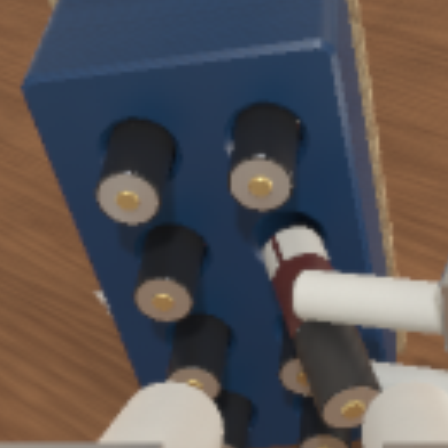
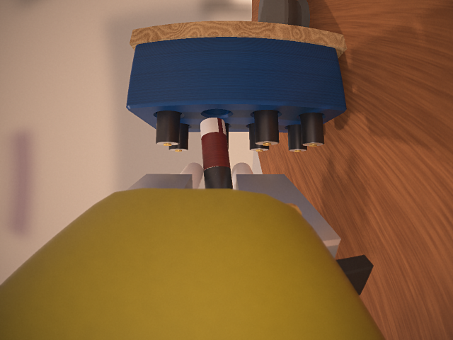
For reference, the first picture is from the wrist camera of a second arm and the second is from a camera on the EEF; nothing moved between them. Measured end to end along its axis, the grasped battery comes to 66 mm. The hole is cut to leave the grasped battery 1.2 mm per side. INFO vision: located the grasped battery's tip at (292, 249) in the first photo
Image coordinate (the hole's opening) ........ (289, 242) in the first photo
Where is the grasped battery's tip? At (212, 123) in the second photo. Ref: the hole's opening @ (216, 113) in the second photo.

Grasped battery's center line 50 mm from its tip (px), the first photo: (337, 367)
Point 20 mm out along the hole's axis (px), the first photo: (285, 283)
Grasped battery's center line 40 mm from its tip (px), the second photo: (217, 175)
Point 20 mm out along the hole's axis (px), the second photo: (216, 139)
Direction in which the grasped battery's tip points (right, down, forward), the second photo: [-0.11, -0.94, 0.32]
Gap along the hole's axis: 8 mm
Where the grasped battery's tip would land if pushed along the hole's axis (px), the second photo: (212, 113)
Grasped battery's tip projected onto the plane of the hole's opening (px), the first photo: (293, 233)
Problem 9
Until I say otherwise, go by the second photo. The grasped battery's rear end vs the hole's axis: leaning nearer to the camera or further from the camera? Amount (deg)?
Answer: Nearer, 17 deg
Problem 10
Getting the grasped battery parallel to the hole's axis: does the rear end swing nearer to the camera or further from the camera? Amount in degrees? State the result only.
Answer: Further, 17 deg
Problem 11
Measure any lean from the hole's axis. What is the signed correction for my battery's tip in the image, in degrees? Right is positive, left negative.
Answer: 5°
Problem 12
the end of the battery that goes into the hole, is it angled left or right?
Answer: left
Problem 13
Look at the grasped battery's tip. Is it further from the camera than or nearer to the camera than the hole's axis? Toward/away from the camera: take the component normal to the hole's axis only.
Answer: Nearer
